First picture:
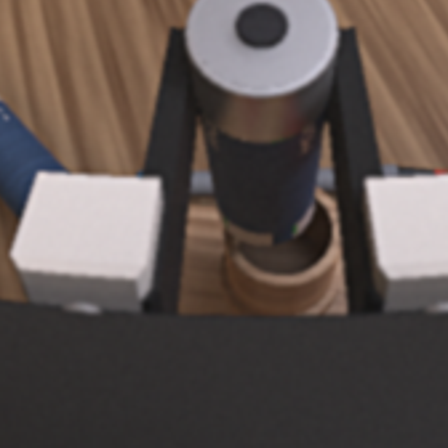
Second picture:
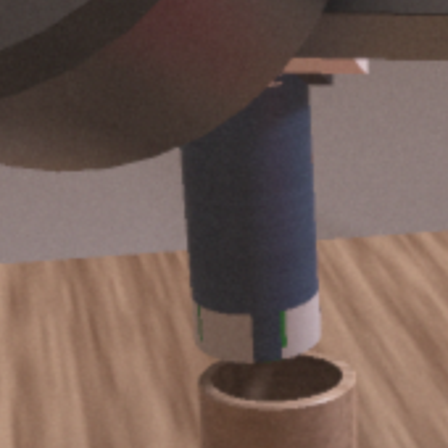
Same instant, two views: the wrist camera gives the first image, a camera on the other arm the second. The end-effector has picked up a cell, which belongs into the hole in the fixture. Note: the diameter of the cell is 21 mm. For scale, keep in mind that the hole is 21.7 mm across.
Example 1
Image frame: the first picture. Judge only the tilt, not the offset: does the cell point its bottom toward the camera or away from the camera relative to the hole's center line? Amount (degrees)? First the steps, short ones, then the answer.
Bottom at (264, 201)
50 mm back along its center line: (262, 95)
If it were straight, that would be at (265, 80)
The difference has a component of 15.3 px toward the camera
At about 5.24 px/mm, that's 15.3 / 5.24 = 2.9 mm
Its back end leans asin(2.9 / 50) = 3° that way, so its bottom points away from the camera
Final answer: away, 3°

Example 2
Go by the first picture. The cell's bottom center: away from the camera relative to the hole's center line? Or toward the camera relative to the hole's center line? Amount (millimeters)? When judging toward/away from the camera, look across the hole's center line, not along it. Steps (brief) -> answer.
The first picture: bottom at (264, 201), hole at (283, 230)
The second picture: bottom at (257, 338), hole at (277, 376)
Let g be the gap along the axis, d the offset away from the first picture's camera, and s the offset to the right in the first picture
s ≈ -4.3 mm
In the first picture it looks 6.2 mm out along the axis: 0.36 g + 0.93 d + 0.03 s = 6.2
In the second picture it looks 6.5 mm out along the axis: 0.93 g + 0.36 d - 0.09 s = 6.5
Solving: g = 4.6 mm, d = 5.0 mm
Final answer: away, 5.0 mm

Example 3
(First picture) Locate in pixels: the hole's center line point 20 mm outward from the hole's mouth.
(285, 194)

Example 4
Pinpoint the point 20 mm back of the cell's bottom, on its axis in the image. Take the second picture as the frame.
(251, 225)

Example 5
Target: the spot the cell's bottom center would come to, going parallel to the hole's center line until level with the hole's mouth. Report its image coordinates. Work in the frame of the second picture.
(258, 364)

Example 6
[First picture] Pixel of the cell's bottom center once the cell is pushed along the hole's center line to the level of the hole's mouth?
(264, 209)

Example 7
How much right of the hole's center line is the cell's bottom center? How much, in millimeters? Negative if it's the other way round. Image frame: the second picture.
-2.9

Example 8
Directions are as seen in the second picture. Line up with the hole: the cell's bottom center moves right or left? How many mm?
right, 2.9 mm
